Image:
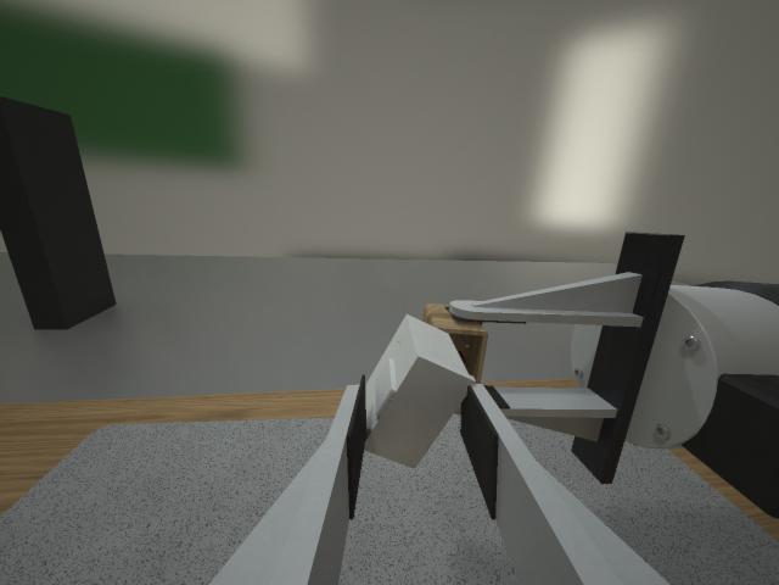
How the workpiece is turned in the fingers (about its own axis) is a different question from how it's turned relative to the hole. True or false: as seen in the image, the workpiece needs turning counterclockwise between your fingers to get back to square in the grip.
True

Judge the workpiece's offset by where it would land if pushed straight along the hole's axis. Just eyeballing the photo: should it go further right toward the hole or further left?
It should go further right.

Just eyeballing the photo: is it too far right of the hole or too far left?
It's too far left.

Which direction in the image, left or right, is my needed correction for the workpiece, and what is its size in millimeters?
Right, 14.9 mm

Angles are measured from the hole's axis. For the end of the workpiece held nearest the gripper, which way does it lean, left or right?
right

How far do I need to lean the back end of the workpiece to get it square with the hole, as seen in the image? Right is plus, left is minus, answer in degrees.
-2°

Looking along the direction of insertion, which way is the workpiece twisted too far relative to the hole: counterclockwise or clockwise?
clockwise

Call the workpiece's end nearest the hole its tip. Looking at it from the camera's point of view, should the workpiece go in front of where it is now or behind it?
behind

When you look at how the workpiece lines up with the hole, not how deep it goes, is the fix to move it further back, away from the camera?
Yes

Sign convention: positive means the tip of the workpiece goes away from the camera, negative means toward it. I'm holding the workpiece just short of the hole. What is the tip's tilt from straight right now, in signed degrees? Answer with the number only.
-7
